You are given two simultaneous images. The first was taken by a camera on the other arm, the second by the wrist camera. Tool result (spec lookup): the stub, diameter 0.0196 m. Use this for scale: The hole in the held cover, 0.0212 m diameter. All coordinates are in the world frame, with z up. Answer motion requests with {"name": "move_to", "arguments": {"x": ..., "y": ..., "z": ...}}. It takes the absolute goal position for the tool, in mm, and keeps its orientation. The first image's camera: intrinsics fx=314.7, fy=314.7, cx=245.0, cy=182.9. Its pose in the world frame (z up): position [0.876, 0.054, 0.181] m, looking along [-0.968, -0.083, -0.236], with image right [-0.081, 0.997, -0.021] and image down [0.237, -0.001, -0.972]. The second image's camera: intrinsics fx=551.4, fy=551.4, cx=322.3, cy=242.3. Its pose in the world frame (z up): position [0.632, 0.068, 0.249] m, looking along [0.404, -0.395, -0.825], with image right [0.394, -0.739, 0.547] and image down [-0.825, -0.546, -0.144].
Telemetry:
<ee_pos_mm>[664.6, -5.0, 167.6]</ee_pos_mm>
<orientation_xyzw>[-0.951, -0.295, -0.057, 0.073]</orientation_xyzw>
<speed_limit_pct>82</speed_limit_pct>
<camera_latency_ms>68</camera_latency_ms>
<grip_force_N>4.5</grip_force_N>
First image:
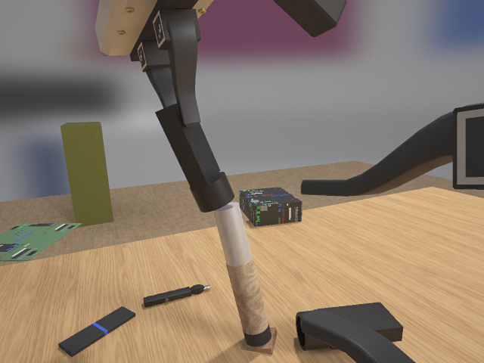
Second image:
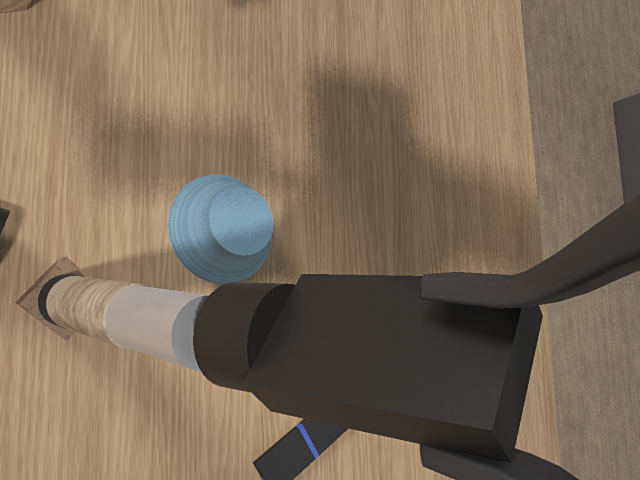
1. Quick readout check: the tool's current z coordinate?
167.6
